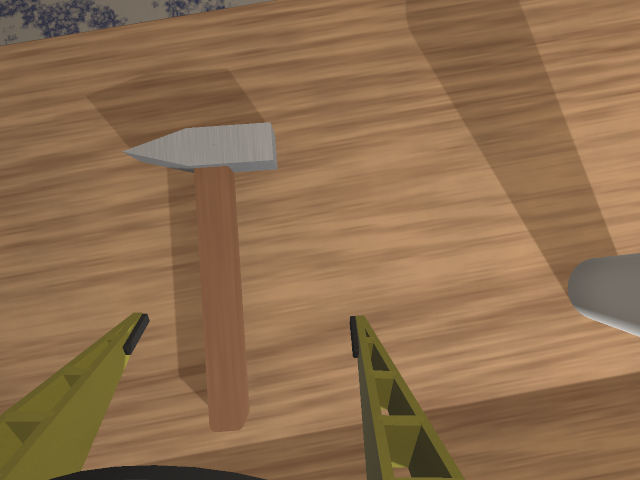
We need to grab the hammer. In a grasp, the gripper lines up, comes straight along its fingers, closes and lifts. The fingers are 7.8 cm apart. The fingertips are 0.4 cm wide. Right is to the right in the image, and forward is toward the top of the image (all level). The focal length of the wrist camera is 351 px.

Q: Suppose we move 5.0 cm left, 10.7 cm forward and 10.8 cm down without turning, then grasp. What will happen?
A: A finger hits the hammer on the way in.

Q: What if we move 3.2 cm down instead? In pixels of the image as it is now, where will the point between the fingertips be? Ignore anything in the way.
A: (262, 305)

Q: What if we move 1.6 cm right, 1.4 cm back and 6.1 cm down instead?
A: (299, 323)

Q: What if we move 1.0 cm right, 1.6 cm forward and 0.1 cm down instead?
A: (275, 276)
